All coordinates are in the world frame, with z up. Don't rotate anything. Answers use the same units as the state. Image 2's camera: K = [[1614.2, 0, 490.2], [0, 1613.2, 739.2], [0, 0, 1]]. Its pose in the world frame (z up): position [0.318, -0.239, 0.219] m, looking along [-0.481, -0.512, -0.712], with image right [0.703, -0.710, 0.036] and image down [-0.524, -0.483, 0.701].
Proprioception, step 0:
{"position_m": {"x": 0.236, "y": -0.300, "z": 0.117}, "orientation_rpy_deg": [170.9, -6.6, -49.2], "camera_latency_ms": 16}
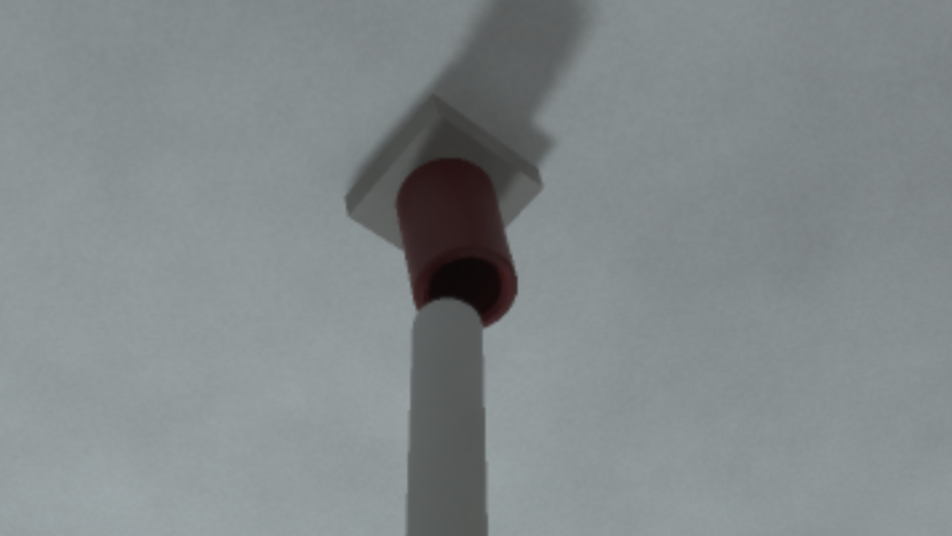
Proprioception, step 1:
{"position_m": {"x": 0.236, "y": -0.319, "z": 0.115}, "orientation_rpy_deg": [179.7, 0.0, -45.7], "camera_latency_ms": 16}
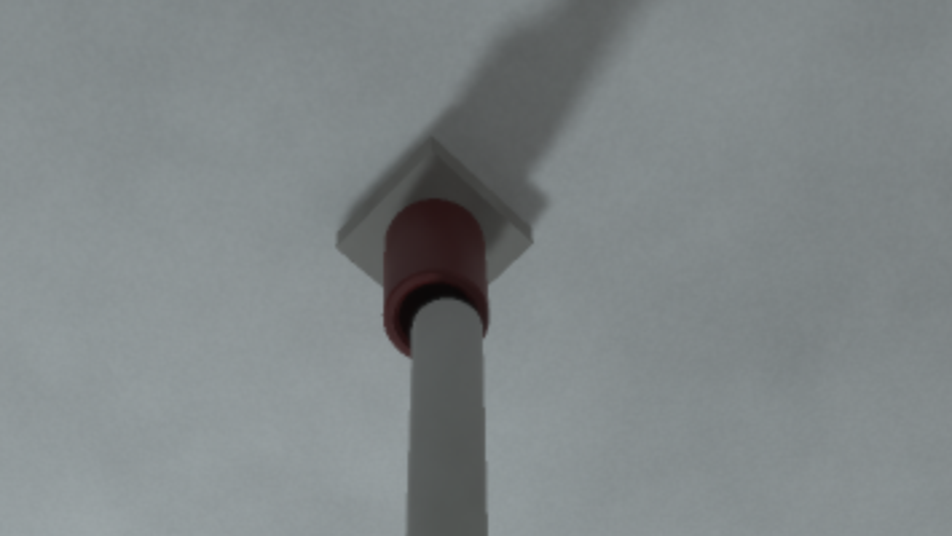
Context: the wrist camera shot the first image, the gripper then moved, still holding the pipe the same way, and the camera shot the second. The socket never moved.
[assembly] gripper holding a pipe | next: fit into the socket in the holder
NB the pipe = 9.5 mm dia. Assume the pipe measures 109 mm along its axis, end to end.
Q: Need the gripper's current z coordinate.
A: 0.115 m
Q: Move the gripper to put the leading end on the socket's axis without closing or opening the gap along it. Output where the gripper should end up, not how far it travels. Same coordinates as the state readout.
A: {"x": 0.236, "y": -0.317, "z": 0.115}
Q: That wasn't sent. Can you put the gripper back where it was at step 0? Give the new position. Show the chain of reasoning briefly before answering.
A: Now at {"x": 0.236, "y": -0.319, "z": 0.115}
Move by {"x": 0.000, "y": 0.019, "z": 0.002}
x: 0.236 + 0.000 = 0.236
y: -0.319 + 0.019 = -0.300
z: 0.115 + 0.002 = 0.117
=> {"x": 0.236, "y": -0.300, "z": 0.117}
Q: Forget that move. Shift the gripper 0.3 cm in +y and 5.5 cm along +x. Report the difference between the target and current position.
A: {"x": 0.055, "y": 0.003, "z": 0.000}
